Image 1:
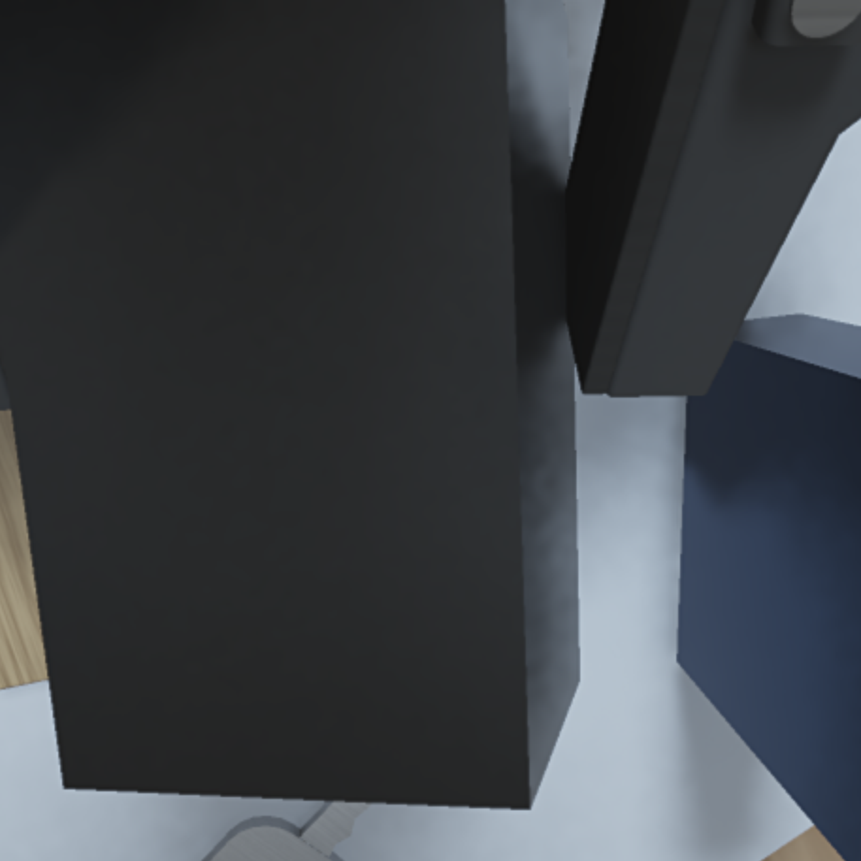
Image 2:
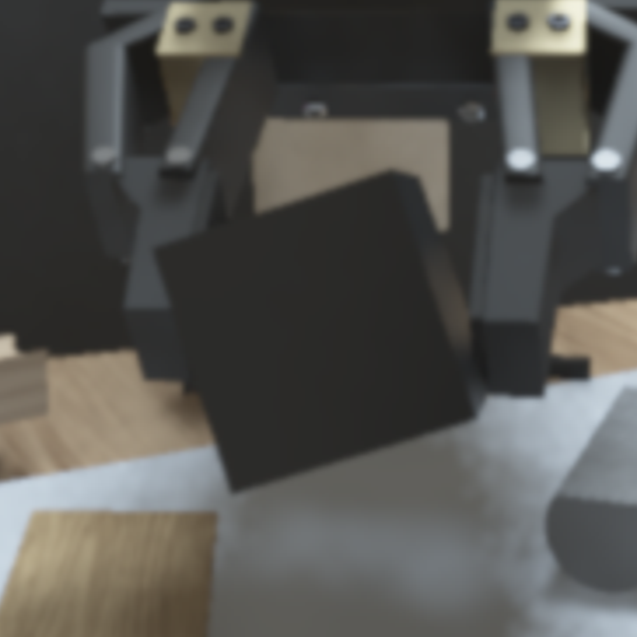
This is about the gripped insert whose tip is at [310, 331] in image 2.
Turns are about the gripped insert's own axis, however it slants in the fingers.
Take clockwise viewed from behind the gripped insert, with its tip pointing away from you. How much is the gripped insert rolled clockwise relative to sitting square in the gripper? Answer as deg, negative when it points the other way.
19.2

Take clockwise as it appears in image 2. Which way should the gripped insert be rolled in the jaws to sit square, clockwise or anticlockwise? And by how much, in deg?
Clockwise, 19.2°
